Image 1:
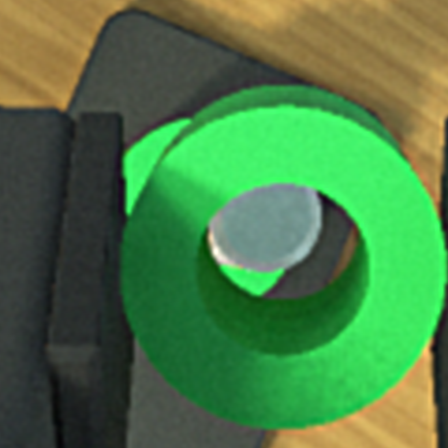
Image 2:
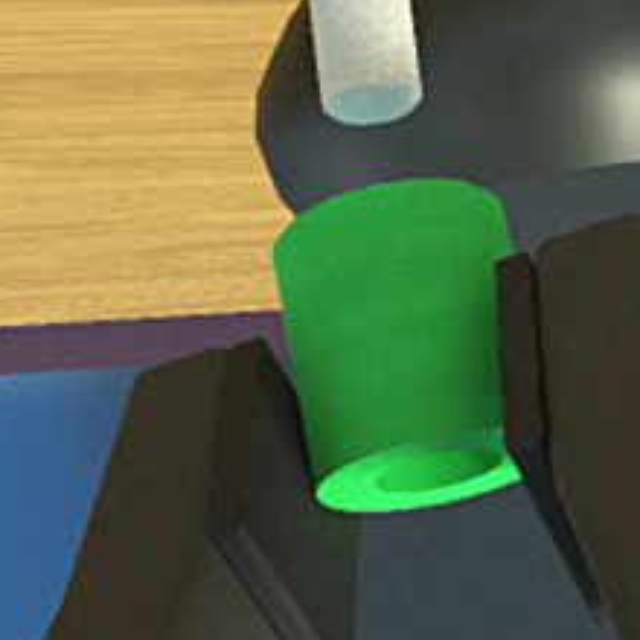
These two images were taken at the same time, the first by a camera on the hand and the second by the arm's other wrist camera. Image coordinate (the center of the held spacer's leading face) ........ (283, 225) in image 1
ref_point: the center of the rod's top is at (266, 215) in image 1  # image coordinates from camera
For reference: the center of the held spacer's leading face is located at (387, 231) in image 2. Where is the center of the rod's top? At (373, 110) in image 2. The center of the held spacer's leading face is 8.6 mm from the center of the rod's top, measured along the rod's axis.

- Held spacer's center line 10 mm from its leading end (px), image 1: (283, 249)
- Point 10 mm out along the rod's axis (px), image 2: (391, 253)
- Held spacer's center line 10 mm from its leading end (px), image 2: (417, 371)
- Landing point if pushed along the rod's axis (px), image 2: (371, 108)
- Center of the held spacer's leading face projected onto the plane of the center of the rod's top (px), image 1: (265, 224)

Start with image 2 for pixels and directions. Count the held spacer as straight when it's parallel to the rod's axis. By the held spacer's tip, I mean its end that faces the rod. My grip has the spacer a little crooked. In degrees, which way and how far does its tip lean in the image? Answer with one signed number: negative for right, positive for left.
5°

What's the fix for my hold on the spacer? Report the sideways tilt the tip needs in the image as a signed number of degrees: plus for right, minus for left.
5°

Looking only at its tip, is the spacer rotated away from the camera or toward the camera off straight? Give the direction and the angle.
Away from the camera, 9°

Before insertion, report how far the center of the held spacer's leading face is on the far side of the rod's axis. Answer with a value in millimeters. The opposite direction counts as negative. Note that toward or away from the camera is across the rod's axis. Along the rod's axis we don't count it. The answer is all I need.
-0.5

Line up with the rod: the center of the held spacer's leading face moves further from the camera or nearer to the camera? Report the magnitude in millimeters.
0.5 mm further
